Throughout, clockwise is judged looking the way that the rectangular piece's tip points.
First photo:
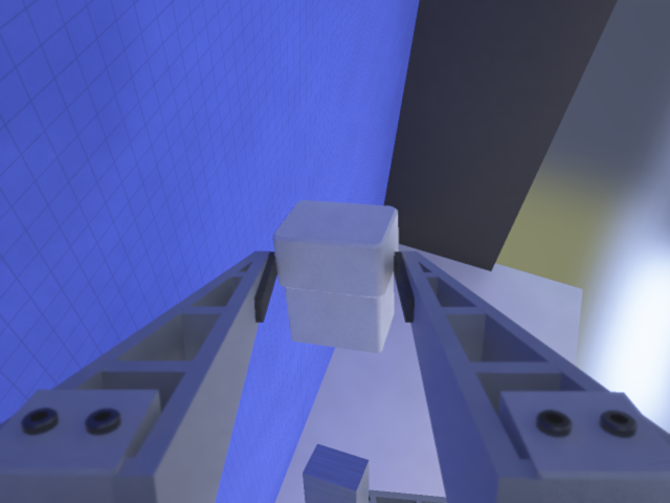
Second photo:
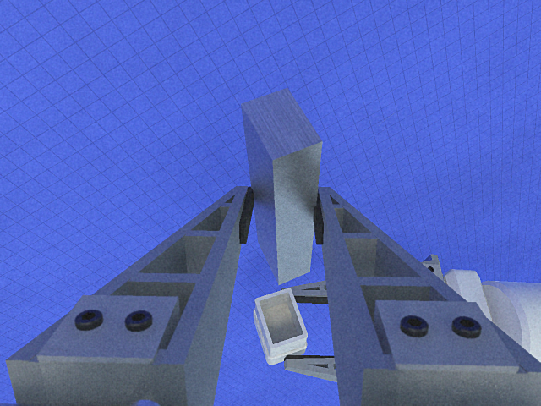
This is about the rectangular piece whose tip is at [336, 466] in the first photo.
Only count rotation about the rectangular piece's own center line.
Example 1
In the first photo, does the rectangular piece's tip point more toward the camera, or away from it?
toward
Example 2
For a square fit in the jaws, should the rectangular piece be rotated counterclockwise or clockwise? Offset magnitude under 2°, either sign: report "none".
clockwise
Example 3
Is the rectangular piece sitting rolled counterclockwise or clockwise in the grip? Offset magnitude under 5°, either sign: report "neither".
counterclockwise
